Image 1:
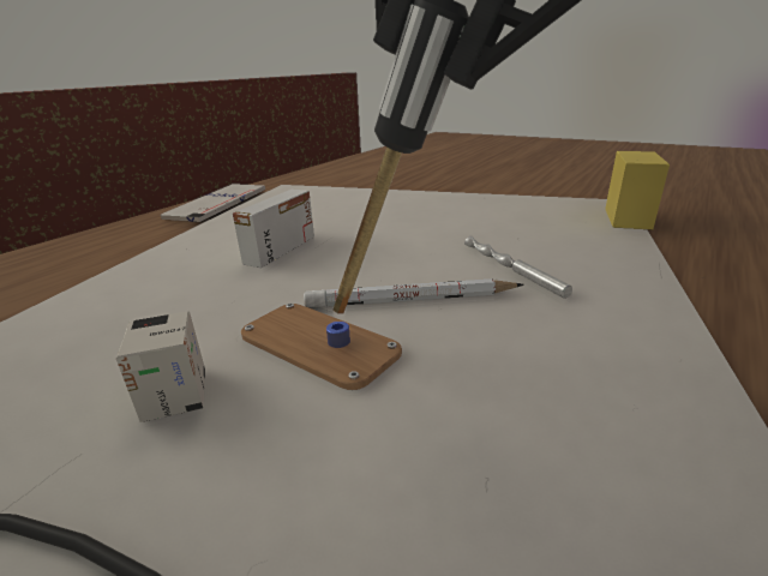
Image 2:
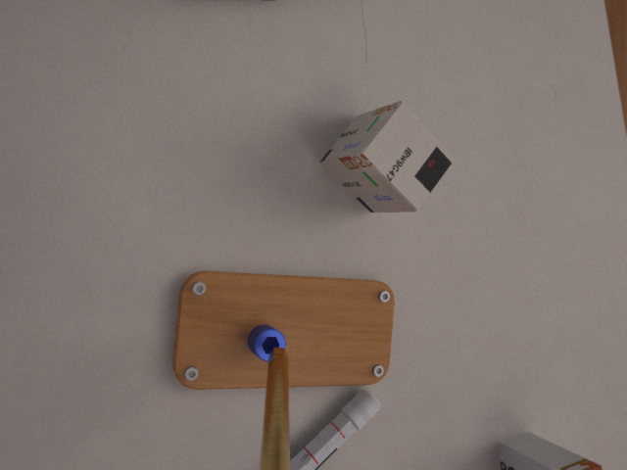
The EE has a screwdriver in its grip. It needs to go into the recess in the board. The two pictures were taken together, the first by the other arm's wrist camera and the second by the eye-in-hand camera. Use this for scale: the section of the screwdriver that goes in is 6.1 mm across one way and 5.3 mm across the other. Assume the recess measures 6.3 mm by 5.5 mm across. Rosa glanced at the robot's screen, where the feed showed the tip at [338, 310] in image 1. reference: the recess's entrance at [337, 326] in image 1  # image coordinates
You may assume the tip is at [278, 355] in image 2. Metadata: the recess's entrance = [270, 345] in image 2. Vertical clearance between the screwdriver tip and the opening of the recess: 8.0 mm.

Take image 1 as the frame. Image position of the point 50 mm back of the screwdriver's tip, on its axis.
[371, 214]
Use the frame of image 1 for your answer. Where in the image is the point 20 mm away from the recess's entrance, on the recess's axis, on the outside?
[333, 288]
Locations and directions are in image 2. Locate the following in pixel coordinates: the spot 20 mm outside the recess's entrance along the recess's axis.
[293, 359]
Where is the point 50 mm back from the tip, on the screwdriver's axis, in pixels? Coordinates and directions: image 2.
[275, 433]
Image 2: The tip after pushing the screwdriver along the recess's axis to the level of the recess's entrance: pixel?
[270, 349]
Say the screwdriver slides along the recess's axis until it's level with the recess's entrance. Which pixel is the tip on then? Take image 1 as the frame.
[339, 325]
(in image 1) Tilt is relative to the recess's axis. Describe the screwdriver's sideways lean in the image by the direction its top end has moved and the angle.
Right, 20°
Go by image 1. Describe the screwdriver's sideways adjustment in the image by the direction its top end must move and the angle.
Left, 20°
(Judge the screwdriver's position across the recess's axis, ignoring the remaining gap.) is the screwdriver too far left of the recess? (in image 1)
no
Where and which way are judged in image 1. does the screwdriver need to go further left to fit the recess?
yes
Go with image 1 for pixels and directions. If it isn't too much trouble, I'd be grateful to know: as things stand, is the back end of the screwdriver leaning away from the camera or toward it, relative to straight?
Toward
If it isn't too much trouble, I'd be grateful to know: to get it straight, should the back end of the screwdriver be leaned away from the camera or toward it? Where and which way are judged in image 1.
Away
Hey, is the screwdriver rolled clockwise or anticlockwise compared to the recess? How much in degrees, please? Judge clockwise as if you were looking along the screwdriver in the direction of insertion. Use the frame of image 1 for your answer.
Anticlockwise, 4 deg
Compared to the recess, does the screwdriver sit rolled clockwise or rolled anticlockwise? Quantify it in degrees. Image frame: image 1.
Anticlockwise, 4 deg
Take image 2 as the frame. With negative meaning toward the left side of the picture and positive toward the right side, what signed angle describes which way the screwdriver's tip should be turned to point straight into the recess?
-21°
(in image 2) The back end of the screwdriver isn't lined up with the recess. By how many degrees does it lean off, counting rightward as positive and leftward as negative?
-21°
